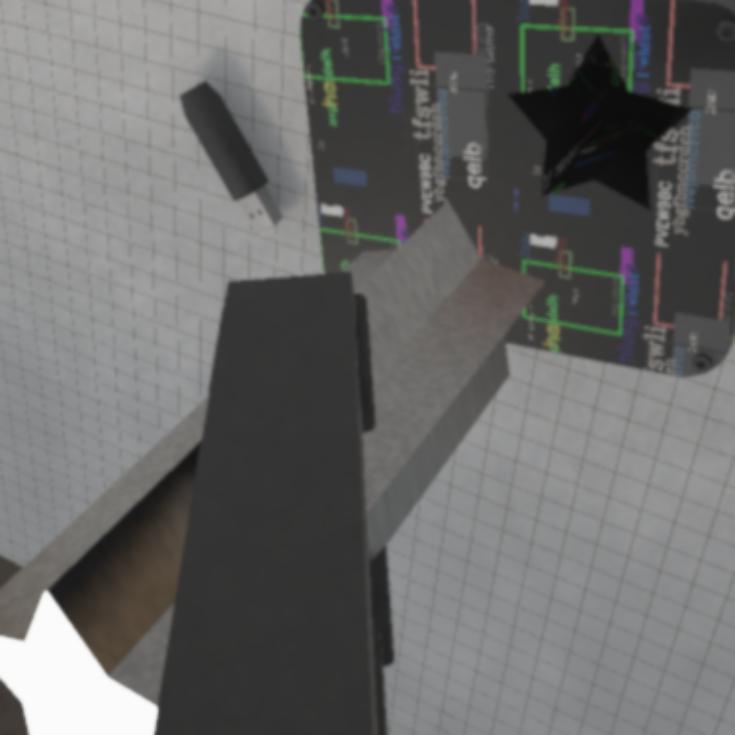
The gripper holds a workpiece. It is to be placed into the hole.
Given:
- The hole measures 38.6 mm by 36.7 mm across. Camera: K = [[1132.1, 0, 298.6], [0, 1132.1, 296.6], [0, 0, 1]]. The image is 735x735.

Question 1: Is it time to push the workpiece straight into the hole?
Yes. It's lined up and straight, so push it straight in.
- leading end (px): (452, 293)
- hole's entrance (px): (595, 130)
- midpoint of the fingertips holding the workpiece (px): (310, 441)
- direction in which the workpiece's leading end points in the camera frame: [0.51, -0.46, 0.73]
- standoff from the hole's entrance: 72.4 mm
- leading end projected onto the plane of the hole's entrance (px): (595, 135)
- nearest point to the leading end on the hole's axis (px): (452, 287)
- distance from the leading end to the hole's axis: 1.2 mm
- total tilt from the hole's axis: 1°
